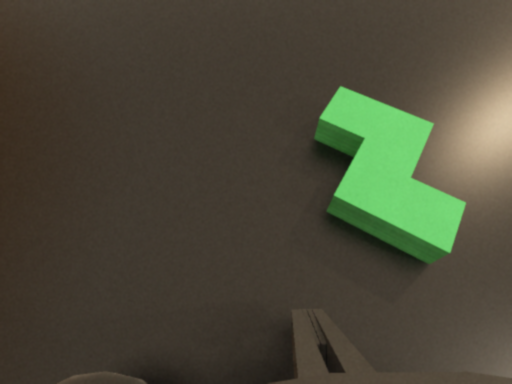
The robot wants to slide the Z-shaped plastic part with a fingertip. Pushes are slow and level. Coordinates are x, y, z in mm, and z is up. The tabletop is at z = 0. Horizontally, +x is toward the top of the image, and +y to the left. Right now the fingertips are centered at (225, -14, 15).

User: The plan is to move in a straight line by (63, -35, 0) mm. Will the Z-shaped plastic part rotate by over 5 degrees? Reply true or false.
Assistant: false
